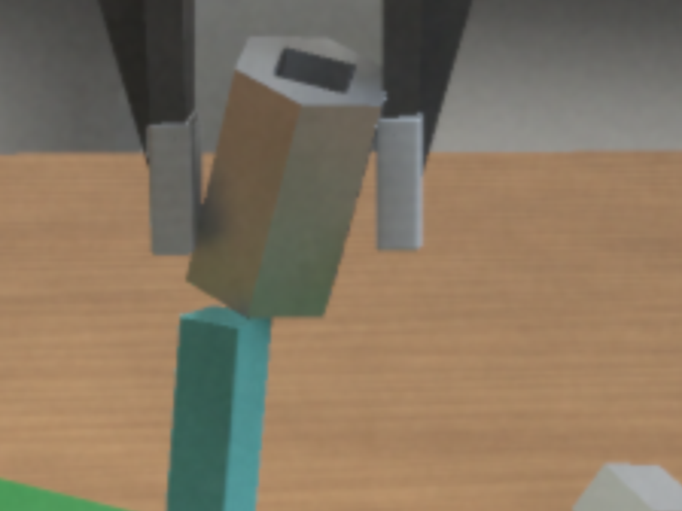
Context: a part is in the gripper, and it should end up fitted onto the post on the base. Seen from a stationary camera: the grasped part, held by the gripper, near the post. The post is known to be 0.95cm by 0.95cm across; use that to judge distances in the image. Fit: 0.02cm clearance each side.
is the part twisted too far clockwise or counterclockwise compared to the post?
counterclockwise

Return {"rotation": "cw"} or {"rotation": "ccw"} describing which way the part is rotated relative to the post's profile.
{"rotation": "ccw"}

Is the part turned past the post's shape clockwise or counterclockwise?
counterclockwise

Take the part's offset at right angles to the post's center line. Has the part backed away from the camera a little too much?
Yes

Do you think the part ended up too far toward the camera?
No

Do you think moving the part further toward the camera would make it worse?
No

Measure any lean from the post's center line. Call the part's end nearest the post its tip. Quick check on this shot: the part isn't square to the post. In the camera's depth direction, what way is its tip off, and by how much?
Away from the camera, 17°

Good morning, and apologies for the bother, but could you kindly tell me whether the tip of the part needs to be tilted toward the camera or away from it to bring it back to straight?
Toward

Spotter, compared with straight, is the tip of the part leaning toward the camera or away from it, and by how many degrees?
Away from the camera, 17°

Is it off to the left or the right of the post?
right

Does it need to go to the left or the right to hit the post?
left

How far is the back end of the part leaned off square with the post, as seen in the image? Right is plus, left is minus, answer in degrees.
8°

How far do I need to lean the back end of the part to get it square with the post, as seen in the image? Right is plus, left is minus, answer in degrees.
-8°

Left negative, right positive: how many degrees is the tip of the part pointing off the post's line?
-8°
